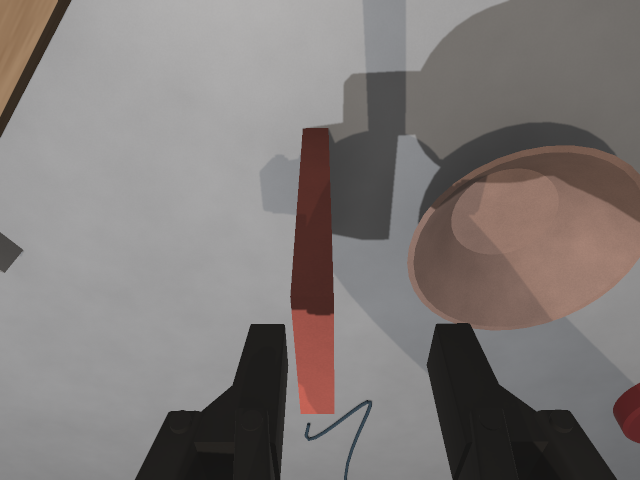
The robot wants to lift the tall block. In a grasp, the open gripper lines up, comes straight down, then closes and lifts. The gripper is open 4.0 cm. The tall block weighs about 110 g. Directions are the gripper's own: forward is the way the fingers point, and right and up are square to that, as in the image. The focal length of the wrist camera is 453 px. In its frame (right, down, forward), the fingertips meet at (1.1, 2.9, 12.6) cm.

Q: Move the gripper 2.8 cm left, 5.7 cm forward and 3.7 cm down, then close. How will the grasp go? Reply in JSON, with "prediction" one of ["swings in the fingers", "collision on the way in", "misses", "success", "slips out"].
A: {"prediction": "collision on the way in"}
